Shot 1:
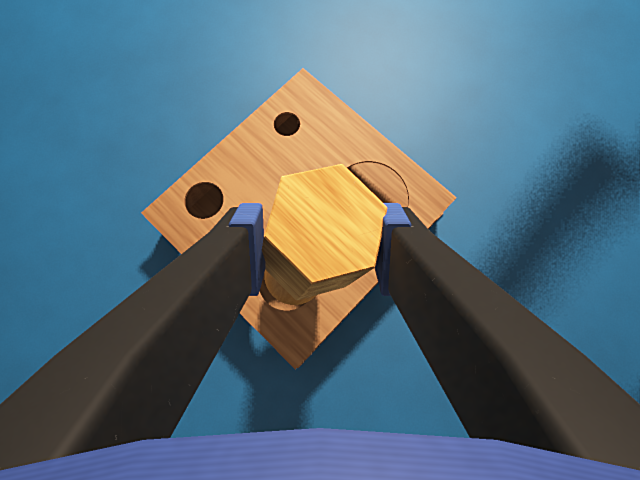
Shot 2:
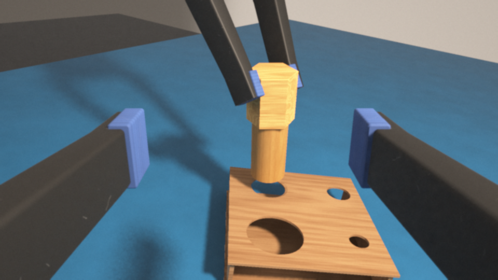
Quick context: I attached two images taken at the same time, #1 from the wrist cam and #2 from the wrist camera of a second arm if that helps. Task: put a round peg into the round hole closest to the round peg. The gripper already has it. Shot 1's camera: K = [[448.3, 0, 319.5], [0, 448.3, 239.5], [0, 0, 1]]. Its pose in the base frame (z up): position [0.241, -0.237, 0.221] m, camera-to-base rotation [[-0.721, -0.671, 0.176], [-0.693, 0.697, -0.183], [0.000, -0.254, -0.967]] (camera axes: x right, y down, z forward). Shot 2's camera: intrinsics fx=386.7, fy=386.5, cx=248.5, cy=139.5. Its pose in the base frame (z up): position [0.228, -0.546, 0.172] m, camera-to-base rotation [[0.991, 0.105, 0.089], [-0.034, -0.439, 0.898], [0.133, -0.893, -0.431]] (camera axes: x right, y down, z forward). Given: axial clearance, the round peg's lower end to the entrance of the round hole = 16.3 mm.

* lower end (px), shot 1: [294, 275]
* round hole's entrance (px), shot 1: [287, 280]
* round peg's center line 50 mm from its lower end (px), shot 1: [307, 253]
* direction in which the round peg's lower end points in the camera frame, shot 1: [-0.16, 0.24, 0.96]
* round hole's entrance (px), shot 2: [268, 186]
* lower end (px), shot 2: [267, 172]
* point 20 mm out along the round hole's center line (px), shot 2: [271, 167]
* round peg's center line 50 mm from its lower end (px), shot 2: [270, 122]
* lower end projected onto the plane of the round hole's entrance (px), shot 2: [264, 188]
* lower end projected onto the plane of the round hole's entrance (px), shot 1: [296, 280]

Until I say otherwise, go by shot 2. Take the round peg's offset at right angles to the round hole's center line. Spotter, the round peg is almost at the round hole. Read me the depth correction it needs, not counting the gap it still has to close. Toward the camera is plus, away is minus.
-3.8 mm

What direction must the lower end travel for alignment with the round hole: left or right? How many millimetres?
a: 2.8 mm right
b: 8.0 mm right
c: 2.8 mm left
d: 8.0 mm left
a

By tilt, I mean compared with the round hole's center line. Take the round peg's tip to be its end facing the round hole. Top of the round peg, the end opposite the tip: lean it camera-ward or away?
Away

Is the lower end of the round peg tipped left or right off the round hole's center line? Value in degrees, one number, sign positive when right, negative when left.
+6

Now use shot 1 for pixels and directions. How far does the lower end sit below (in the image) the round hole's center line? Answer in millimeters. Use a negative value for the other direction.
0.0
